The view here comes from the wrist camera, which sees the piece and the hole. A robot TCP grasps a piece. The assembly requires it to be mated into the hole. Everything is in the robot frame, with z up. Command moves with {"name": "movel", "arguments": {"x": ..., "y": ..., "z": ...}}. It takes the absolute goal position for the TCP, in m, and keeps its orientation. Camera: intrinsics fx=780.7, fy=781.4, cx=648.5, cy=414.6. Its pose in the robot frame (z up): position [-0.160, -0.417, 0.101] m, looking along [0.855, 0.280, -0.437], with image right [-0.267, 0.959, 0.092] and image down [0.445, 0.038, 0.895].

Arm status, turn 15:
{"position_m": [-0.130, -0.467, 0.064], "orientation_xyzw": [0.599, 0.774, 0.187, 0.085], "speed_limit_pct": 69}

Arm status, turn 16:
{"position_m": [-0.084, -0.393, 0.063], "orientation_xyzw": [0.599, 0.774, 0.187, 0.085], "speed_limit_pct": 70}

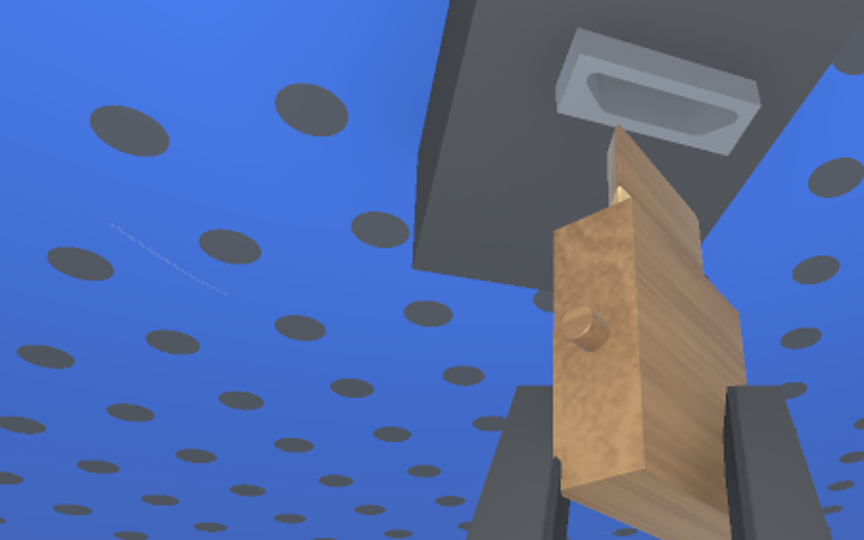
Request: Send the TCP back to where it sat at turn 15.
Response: {"name": "movel", "arguments": {"x": -0.130, "y": -0.467, "z": 0.064}}
